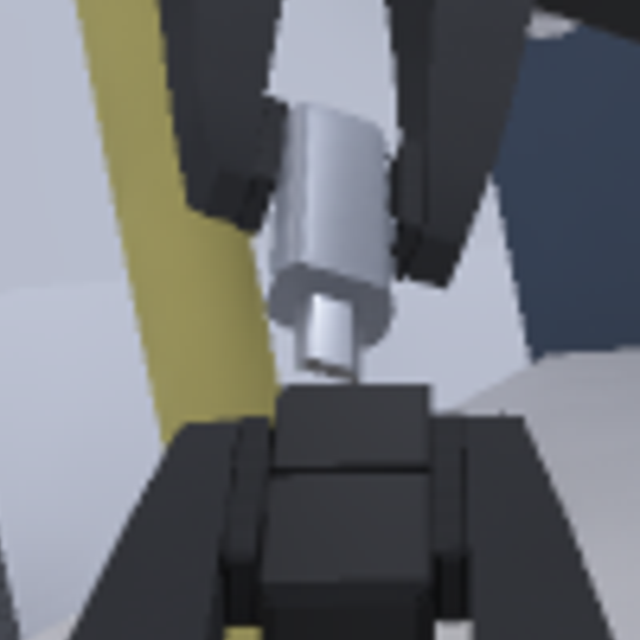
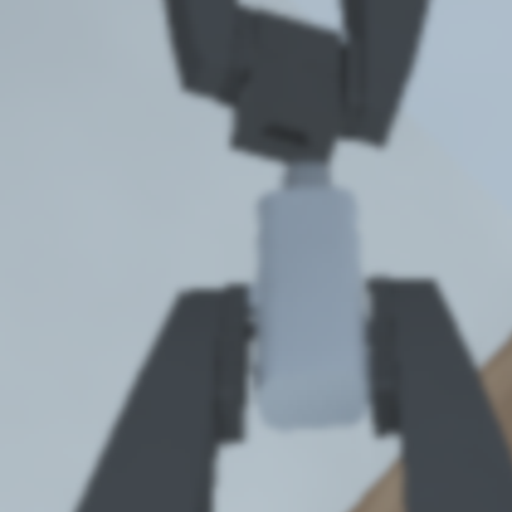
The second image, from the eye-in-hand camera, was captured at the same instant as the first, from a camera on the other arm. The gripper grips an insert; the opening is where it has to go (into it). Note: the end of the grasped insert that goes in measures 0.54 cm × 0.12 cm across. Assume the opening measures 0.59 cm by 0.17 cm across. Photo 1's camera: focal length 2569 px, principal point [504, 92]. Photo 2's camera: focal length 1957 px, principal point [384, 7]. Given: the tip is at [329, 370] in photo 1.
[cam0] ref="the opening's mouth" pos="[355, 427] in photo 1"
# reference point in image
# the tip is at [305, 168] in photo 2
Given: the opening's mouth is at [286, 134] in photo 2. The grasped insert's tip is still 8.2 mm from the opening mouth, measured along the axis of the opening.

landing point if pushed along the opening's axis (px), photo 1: [326, 422]
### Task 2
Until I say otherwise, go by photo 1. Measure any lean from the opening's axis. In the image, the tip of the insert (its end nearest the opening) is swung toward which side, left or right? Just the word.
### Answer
right
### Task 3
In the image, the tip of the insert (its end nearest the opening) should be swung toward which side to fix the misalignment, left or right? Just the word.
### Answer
left
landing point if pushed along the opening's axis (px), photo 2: [306, 136]
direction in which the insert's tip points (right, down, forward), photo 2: [-0.05, -0.36, 0.93]
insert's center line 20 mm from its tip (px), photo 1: [331, 257]
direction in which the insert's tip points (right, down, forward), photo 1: [0.06, 0.38, -0.92]
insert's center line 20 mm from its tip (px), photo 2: [308, 257]
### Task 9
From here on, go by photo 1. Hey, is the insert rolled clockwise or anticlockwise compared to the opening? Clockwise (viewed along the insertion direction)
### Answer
anticlockwise
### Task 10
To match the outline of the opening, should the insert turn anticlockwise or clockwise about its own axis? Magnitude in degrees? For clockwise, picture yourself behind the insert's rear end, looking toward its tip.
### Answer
20° clockwise
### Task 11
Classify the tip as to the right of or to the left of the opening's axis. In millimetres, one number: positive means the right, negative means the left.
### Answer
-2.2
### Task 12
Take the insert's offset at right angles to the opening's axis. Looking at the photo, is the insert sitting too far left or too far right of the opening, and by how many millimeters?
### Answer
Too far left, 2.2 mm
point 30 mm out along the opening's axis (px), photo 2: [279, 263]
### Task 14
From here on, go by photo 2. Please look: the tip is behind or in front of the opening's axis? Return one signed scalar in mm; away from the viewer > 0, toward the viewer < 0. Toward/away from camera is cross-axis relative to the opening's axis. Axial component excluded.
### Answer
+0.1
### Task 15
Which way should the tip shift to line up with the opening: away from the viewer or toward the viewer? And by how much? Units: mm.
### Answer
0.1 mm toward
